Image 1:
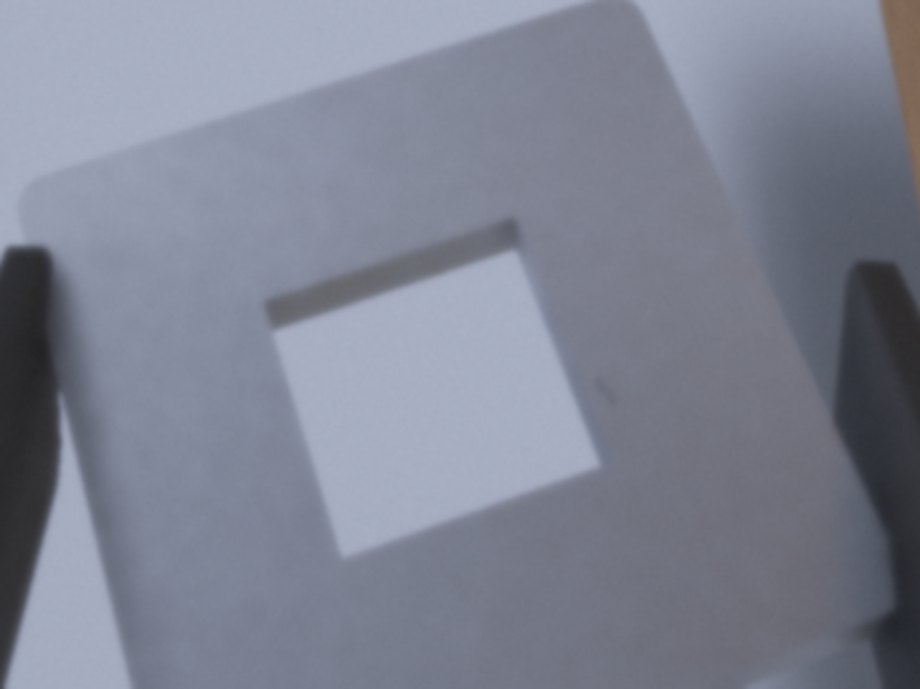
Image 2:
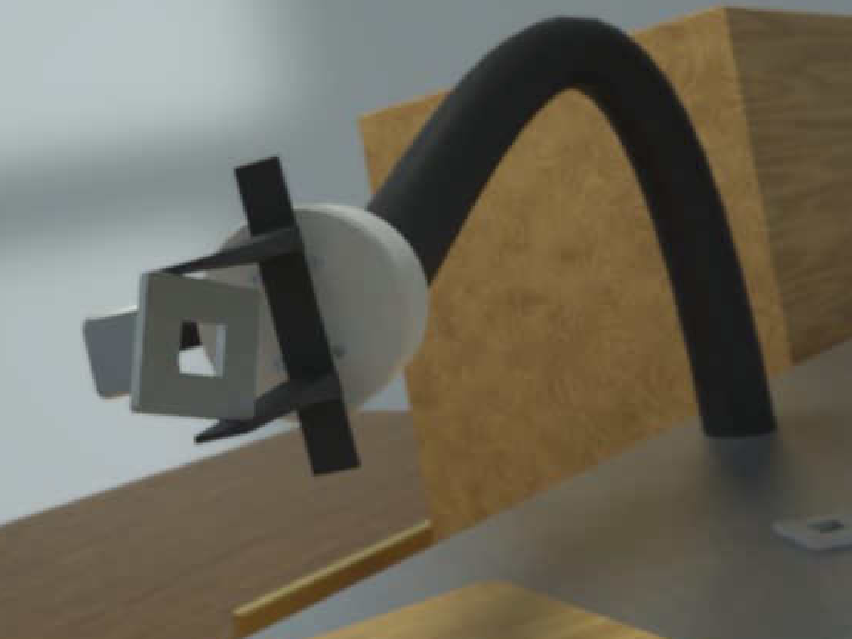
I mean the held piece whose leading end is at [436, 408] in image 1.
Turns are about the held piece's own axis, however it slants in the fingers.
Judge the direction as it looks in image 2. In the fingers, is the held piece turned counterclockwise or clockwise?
Clockwise
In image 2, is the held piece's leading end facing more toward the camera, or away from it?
Toward
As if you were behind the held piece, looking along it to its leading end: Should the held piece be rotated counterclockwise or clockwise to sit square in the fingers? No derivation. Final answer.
Clockwise
